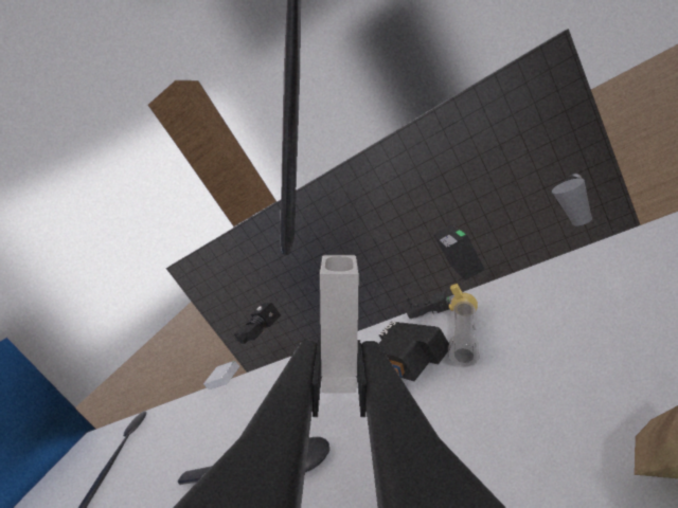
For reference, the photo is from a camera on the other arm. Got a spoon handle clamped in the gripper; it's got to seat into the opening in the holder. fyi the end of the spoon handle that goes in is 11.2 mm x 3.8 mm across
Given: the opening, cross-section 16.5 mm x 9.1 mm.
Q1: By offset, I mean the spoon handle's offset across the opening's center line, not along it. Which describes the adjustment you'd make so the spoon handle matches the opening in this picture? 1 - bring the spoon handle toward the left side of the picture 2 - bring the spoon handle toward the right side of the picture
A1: 2
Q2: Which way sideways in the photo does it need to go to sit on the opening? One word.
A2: right
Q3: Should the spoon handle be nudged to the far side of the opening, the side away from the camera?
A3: No
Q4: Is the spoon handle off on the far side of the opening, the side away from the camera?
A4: Yes
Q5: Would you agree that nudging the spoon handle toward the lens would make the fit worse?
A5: No
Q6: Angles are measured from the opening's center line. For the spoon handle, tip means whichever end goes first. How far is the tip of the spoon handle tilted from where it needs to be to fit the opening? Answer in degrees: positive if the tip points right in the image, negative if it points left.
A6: -4°
